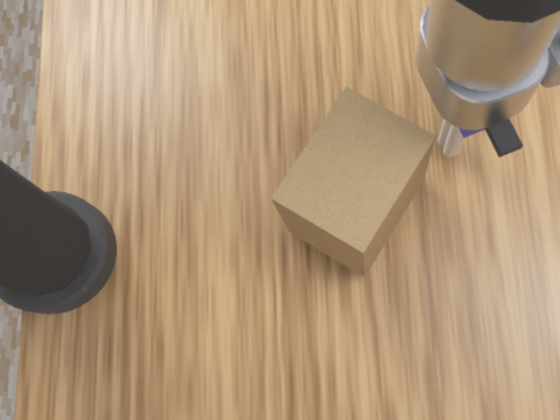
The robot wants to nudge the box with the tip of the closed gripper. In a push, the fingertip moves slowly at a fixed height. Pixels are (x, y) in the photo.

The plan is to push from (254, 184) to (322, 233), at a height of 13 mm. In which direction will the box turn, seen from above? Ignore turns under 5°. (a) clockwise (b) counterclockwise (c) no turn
b

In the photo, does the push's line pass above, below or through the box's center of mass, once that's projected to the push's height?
Below it

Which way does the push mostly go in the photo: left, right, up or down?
right
